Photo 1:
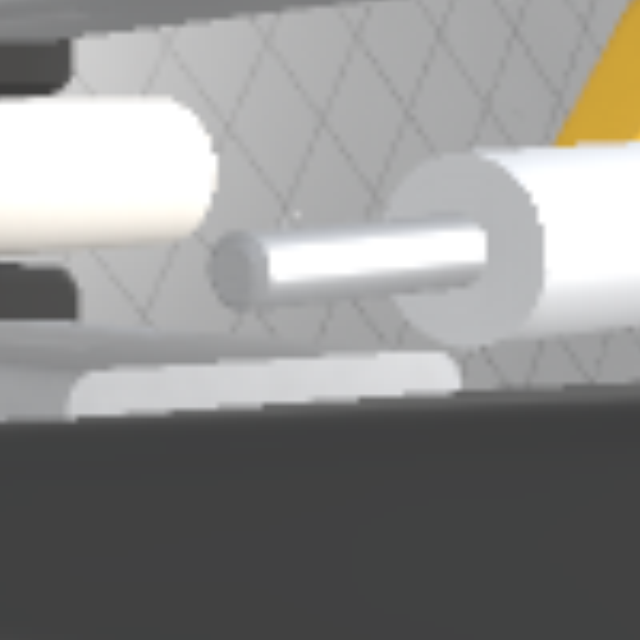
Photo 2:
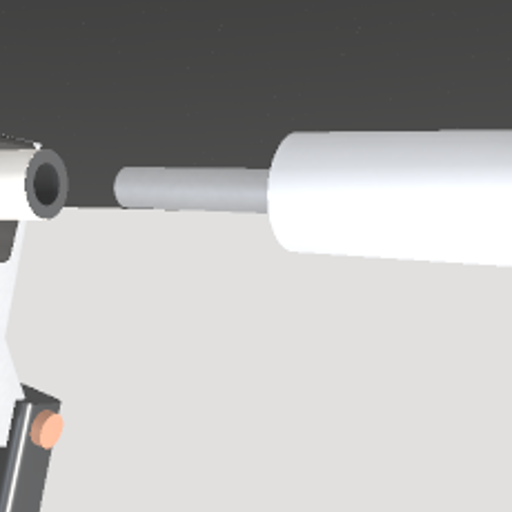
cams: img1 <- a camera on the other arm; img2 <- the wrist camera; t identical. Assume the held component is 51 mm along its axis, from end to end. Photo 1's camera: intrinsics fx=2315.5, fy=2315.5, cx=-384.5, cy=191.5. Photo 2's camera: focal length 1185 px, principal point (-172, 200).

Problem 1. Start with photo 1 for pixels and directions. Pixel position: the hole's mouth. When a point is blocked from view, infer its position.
(156, 171)
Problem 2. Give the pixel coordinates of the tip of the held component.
(231, 272)
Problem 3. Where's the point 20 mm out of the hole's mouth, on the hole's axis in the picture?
(412, 160)
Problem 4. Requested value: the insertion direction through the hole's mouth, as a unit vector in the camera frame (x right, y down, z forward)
[-0.81, 0.04, -0.58]
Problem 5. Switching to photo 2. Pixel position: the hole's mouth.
(46, 184)
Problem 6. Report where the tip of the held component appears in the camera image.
(121, 187)
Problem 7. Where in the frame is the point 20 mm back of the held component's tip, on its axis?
(319, 192)
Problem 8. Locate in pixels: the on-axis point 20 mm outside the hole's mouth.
(234, 181)
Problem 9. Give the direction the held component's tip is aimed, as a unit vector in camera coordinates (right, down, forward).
[-0.67, -0.03, 0.74]
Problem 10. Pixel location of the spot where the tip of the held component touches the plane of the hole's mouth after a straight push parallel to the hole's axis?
(76, 187)
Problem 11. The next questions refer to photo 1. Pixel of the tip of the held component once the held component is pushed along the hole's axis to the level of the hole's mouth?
(158, 279)
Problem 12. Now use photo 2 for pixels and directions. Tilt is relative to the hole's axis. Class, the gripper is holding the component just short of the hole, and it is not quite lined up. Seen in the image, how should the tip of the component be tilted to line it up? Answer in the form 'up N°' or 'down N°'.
down 2°
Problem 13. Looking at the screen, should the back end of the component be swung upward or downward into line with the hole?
upward
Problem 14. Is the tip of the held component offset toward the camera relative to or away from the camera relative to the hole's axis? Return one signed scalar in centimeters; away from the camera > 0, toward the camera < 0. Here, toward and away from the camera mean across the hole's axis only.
0.51
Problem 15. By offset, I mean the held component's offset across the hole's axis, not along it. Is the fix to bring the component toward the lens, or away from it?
Toward the lens, 5.1 mm.
